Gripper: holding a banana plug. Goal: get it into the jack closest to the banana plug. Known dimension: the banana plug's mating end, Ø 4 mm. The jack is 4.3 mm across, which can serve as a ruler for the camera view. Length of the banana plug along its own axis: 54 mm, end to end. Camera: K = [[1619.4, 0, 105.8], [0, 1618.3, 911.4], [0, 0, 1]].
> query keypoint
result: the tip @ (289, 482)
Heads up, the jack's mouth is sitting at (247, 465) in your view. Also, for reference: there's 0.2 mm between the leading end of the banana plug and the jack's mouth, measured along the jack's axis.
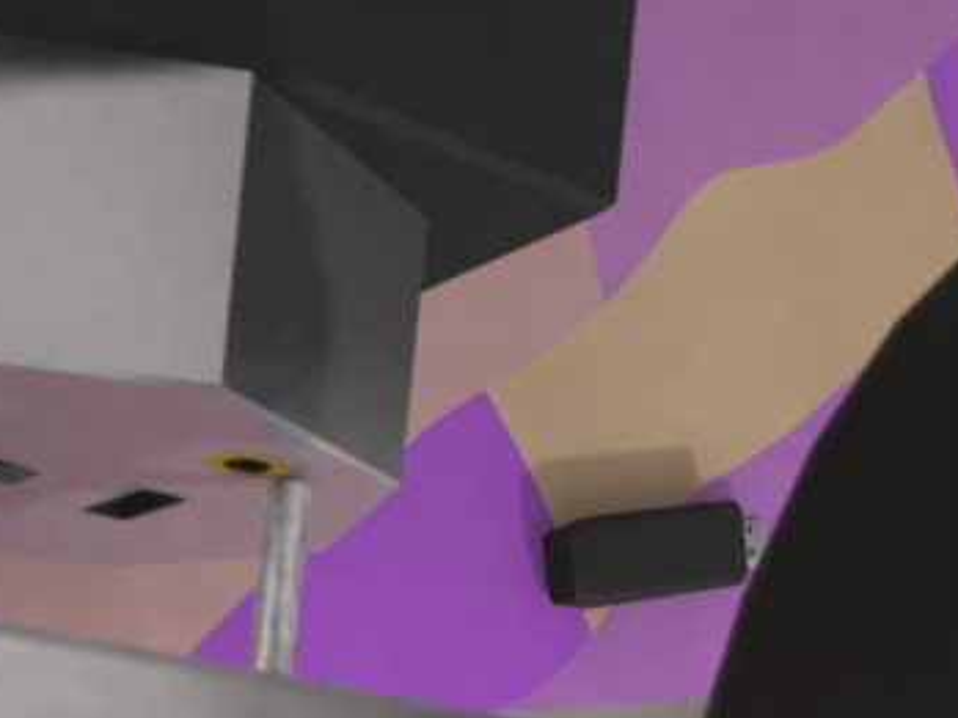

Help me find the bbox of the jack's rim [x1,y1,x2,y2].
[222, 458, 271, 472]
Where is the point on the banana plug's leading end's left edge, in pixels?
(273, 480)
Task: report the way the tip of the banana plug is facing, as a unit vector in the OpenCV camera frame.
[0.10, -0.99, -0.01]
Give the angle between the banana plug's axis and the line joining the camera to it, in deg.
75°
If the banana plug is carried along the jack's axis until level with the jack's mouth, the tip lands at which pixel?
(289, 480)
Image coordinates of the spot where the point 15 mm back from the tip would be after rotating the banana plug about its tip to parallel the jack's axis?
(272, 648)
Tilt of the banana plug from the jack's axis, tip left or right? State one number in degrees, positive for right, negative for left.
0
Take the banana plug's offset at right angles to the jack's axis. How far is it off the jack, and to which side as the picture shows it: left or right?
3.9 mm to the right
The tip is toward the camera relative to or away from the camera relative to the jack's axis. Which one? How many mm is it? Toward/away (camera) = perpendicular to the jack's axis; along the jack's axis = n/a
away, 3.8 mm
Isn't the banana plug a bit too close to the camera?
No
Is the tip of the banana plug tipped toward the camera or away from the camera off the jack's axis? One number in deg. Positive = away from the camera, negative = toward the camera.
0
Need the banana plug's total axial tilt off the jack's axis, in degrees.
0°
